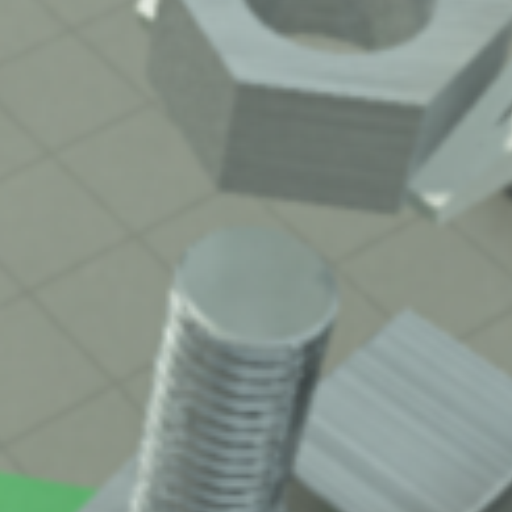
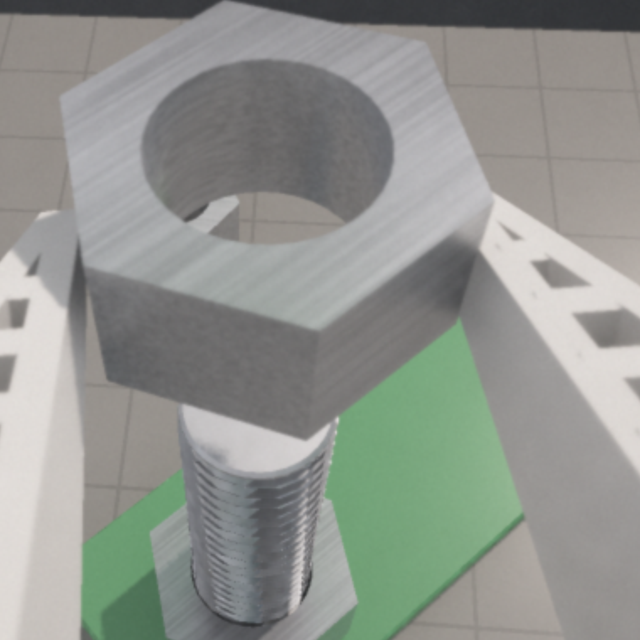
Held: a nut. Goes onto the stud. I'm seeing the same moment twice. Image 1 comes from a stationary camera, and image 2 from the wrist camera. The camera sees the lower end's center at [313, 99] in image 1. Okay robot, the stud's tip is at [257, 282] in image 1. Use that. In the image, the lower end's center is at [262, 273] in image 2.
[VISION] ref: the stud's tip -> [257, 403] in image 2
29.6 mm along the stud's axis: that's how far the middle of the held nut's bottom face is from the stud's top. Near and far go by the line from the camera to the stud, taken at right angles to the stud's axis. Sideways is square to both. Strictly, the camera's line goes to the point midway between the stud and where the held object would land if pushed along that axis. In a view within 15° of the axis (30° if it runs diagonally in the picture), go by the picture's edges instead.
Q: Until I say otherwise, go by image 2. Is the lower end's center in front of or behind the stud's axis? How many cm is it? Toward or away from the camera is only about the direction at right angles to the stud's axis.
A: 0.2 cm in front
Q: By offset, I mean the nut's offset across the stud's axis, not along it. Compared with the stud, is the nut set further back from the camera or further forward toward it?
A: Further forward
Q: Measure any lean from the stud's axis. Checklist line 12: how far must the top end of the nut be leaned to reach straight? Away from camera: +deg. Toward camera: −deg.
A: -2°
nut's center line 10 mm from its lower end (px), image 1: [327, 34]
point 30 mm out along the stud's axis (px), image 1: [300, 104]
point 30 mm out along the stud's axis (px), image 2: [263, 254]
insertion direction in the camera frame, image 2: [0.04, 0.51, 0.86]
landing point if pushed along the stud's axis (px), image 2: [256, 418]
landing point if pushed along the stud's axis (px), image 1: [270, 274]
